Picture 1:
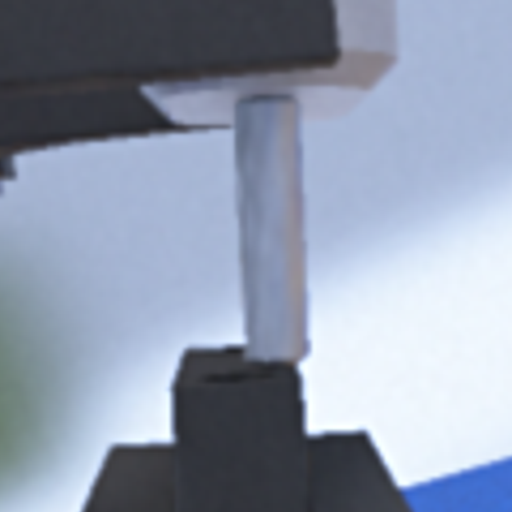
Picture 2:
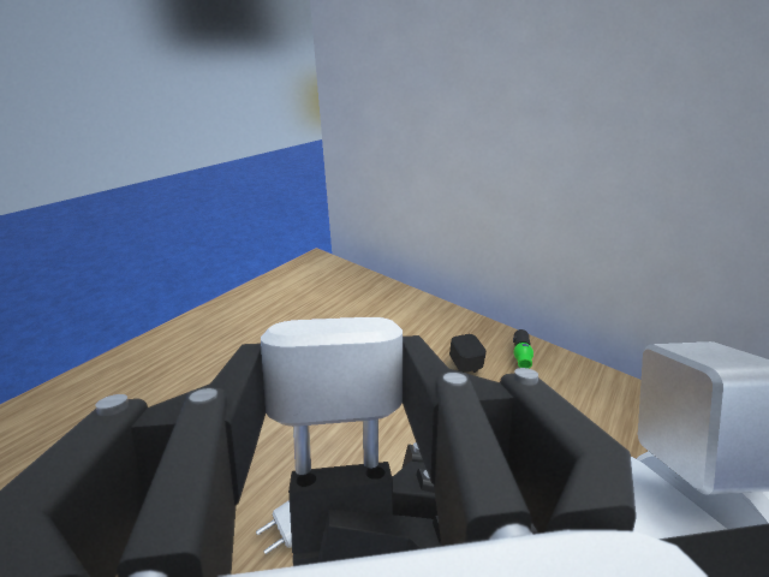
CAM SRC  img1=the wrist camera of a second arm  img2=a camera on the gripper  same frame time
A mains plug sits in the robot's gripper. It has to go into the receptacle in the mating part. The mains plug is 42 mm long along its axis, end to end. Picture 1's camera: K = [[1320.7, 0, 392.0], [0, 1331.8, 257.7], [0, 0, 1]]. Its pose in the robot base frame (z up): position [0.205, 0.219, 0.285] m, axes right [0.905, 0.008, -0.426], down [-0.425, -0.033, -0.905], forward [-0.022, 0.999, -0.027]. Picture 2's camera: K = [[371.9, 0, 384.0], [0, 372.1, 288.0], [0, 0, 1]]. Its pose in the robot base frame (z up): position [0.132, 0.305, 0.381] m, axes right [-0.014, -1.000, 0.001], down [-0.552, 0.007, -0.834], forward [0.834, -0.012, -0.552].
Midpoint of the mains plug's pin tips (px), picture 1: (274,350)
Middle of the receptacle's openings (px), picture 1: (236,362)
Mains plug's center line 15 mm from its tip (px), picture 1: (265,147)
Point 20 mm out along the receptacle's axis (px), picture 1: (224,88)
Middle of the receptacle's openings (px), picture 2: (341,476)
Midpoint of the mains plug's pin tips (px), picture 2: (337,467)
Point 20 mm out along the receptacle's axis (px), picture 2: (339,409)
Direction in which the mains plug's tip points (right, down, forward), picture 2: [0.00, 0.98, 0.19]
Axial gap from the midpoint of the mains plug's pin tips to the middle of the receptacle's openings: 0.6 mm
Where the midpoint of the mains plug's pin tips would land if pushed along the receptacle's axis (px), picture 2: (337,469)
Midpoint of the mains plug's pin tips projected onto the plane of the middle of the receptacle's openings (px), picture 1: (274,358)
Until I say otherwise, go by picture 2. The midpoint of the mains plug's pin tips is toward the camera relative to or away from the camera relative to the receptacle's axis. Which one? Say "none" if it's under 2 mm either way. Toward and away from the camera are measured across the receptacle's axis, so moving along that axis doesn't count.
Away
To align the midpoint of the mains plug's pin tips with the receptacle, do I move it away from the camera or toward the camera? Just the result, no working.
Toward
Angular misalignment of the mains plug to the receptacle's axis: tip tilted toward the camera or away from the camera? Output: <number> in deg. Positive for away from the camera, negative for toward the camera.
0
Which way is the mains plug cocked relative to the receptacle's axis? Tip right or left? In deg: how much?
0°
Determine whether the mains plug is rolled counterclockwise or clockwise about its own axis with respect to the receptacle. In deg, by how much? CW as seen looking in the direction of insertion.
0°
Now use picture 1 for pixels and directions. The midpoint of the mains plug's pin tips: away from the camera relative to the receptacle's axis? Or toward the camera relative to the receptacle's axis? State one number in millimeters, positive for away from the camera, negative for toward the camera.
+1.0
